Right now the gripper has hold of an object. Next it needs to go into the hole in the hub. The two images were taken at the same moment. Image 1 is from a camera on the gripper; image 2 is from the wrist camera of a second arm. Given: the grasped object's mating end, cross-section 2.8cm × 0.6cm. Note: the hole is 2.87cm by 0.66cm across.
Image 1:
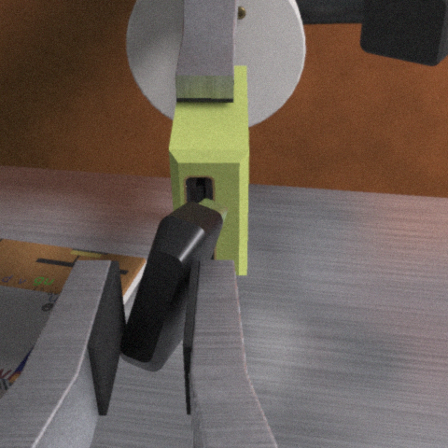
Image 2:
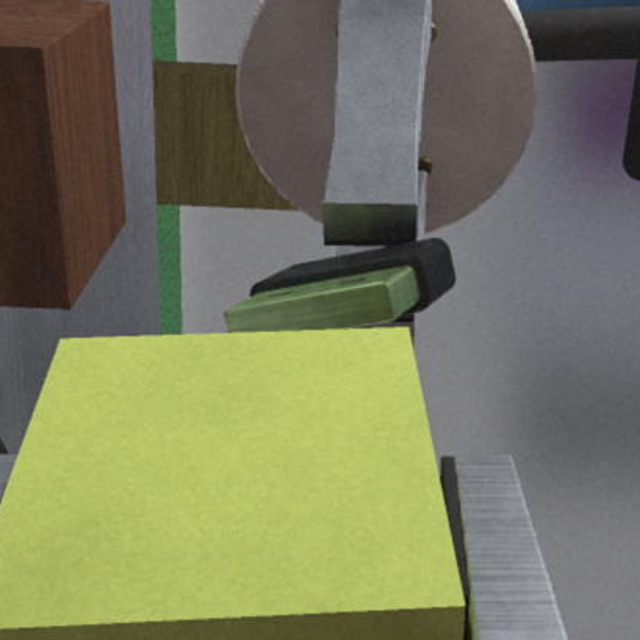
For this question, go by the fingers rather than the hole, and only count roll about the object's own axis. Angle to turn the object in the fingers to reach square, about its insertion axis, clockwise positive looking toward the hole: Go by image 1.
-19°

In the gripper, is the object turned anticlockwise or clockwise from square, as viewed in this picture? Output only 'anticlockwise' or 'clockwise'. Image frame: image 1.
clockwise
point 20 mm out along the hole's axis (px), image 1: (196, 274)
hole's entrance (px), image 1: (200, 222)

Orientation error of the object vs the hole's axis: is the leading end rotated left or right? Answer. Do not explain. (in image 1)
right
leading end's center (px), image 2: (306, 315)

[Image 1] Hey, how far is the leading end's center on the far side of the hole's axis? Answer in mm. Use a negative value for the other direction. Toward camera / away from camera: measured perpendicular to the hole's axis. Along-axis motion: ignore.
-8

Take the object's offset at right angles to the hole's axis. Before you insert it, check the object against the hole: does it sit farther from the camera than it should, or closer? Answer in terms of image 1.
Closer
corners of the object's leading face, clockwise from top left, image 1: (204, 196), (229, 206), (190, 317), (166, 308)
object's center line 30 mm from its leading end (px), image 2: (377, 272)
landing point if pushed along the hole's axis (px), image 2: (309, 401)
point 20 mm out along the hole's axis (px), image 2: (249, 332)
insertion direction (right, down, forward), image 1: [-0.03, -0.61, 0.79]

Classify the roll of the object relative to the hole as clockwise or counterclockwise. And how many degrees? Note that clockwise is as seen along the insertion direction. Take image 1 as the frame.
clockwise, 16°

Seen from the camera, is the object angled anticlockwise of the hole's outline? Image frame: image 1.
No
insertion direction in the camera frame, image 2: [0.07, 0.54, -0.84]
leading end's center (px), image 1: (197, 258)
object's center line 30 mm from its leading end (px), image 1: (152, 305)
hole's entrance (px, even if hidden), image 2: (244, 407)

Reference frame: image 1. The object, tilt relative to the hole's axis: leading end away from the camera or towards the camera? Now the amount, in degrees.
away, 24°
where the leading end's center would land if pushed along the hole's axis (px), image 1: (201, 196)

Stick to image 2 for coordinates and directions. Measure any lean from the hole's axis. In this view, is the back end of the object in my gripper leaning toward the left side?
No

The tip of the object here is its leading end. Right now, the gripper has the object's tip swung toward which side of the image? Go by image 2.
Left
